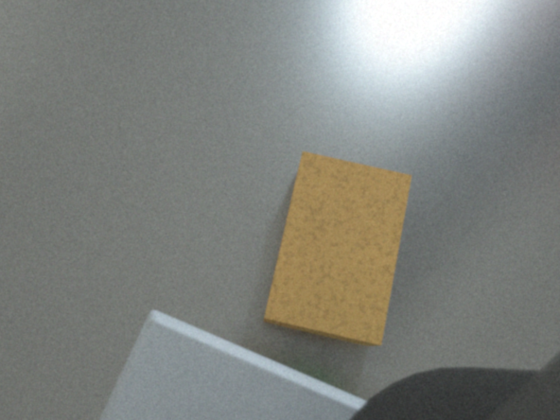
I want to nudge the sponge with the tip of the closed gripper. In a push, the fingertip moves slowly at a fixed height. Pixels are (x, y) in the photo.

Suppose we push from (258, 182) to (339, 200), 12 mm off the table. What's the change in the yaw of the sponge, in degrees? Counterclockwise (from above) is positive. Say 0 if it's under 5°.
-27

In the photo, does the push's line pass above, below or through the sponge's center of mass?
Above it

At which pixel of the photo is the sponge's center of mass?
(336, 249)

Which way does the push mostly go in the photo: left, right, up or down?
right
